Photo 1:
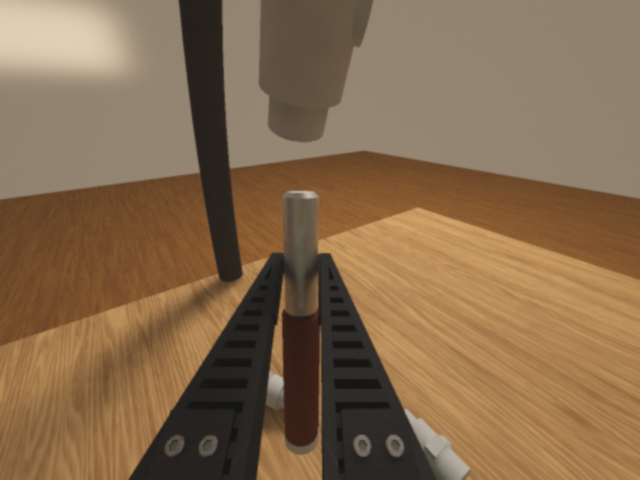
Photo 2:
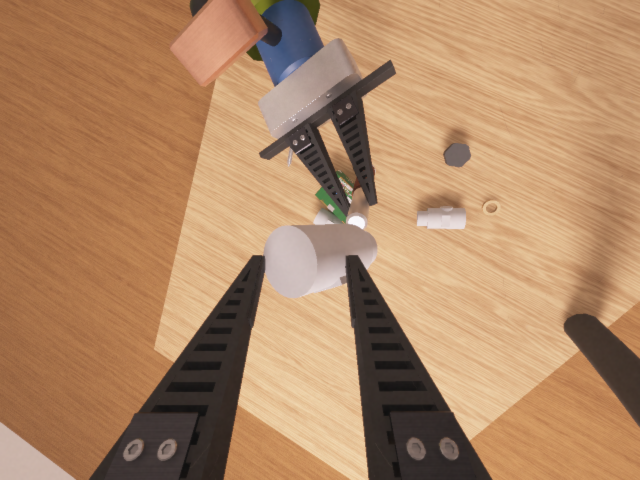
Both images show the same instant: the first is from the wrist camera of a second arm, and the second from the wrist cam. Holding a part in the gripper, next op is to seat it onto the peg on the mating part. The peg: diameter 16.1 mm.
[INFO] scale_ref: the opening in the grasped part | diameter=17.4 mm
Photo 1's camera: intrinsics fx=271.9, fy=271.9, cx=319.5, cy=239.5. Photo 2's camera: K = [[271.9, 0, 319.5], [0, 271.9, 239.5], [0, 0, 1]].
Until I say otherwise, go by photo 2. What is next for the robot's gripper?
Tilt the part's rear end 27 degrees to the right and 21 degrees away from the viewer, pivoting on its leading end. Move the part 5.6 mm to the left and 3.5 mm toward the viewer. Then push it straight on.
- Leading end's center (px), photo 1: (296, 128)
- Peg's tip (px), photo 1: (300, 192)
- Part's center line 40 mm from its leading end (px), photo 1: (311, 13)
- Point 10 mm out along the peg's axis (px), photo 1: (300, 168)
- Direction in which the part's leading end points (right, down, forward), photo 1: [-0.19, 0.67, 0.72]
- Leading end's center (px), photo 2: (360, 248)
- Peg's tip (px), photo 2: (356, 223)
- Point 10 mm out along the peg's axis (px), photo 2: (355, 230)
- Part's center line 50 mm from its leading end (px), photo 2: (314, 257)
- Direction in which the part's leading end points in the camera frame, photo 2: [0.59, -0.06, 0.80]
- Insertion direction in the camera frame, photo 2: [0.20, -0.50, 0.84]
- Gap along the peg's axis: 27.2 mm
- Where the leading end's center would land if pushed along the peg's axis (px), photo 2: (363, 229)
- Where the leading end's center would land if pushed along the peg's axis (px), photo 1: (296, 190)
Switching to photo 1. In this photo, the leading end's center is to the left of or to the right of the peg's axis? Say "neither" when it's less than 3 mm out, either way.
neither
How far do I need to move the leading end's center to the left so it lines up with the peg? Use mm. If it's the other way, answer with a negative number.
-1.9
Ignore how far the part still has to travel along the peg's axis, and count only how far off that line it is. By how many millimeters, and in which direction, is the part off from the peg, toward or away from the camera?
6.3 mm away from the camera
